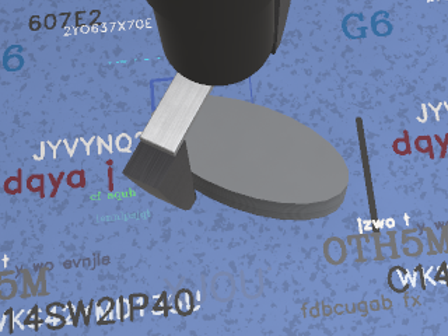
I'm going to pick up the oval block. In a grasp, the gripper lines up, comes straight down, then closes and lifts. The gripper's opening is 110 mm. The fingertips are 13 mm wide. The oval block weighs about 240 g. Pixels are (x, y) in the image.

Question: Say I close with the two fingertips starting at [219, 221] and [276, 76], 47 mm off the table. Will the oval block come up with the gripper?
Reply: No.
